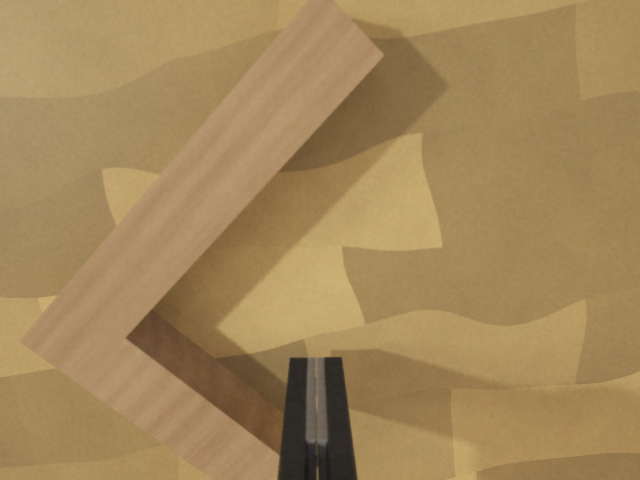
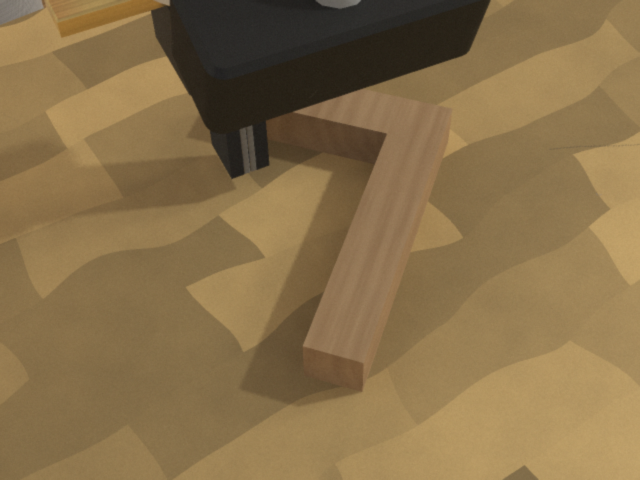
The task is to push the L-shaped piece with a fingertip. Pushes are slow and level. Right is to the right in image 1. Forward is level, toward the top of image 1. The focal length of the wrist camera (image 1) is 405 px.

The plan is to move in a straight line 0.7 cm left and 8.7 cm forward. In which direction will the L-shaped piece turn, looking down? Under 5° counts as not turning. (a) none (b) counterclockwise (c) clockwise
b
